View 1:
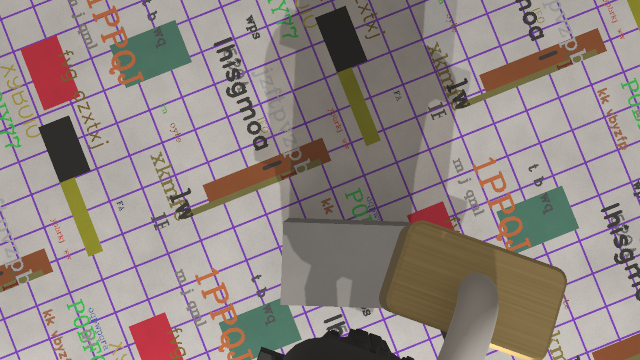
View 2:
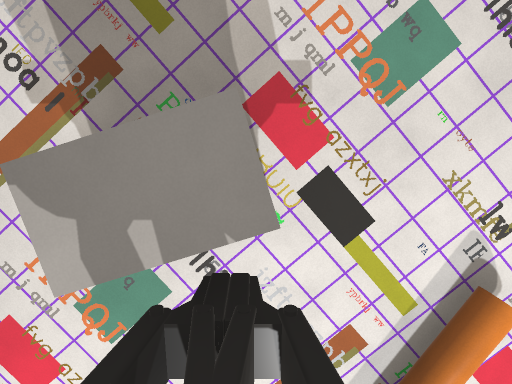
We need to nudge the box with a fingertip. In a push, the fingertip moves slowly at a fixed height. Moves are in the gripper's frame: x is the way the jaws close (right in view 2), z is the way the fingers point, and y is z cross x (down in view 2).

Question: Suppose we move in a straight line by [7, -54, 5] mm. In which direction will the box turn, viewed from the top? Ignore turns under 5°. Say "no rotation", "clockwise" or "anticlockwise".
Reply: anticlockwise

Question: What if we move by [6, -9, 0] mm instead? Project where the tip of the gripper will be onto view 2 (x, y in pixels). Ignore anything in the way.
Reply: [244, 277]

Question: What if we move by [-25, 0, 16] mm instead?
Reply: [180, 279]
